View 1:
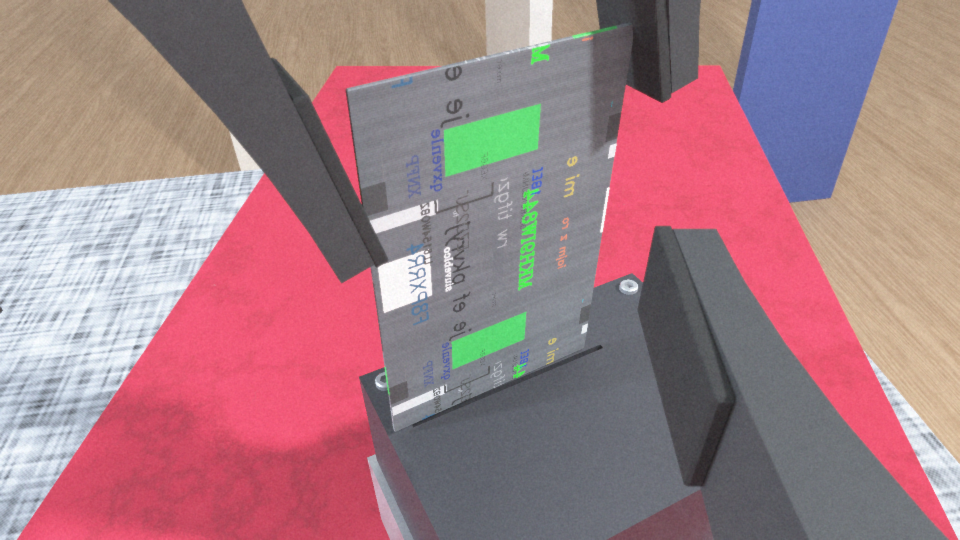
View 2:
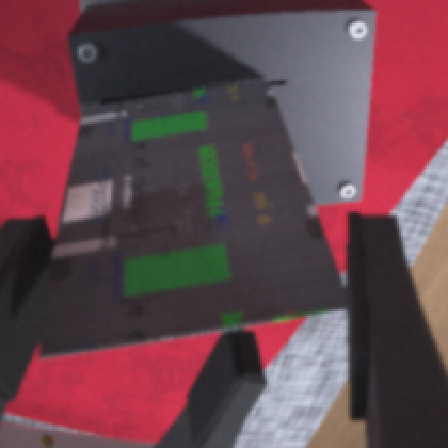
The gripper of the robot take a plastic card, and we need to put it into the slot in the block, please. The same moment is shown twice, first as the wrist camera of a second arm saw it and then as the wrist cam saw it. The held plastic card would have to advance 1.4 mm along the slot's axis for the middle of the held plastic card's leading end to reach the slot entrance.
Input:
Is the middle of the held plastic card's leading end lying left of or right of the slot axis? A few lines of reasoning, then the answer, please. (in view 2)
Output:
Tip at [175, 94], slot at [192, 90]
Gap along the axis ≈ 1.4 mm
Pushed straight in, it lands at [175, 92]
Its miss has a component of 17.3 px left
Scale that way ≈ 3.47 px/mm
Offset = 17.3 / 3.47 = 5.0 mm
=> left
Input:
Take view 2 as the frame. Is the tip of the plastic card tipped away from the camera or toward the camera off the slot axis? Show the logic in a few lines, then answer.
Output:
Tip at [175, 94]
50 mm back along its center line: [180, 200]
If it were straight, that would be at [176, 187]
The difference has a component of 13.4 px away from the camera
At about 4.02 px/mm, that's 13.4 / 4.02 = 3.3 mm
Its rear end leans asin(3.3 / 50) = 4° that way, so its tip points toward the camera
=> toward
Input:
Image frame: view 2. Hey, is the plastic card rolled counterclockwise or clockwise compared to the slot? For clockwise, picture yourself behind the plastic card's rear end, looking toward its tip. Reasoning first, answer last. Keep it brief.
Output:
Across its tip, its midline runs from [88, 108] to [264, 82]
Matched to the slot, that would run from [87, 105] to [264, 84]
So it's rolled about 2° counterclockwise
=> counterclockwise
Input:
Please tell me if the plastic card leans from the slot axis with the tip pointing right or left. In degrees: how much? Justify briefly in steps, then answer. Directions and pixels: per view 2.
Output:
Tip at [175, 94]
50 mm back along its center line: [180, 200]
If it were straight, that would be at [176, 187]
The difference has a component of 3.3 px right
At about 4.75 px/mm, that's 3.3 / 4.75 = 0.7 mm
Its rear end leans asin(0.7 / 50) = 1° that way, so its tip points left
=> left, 1 deg
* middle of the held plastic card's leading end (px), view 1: [494, 386]
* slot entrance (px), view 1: [512, 383]
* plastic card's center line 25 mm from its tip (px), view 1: [496, 315]
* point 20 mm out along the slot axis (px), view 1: [511, 325]
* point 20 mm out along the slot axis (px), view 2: [194, 120]
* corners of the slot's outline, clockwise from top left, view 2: [102, 99], [283, 80], [283, 84], [102, 104]
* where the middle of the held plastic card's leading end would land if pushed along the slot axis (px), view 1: [494, 390]
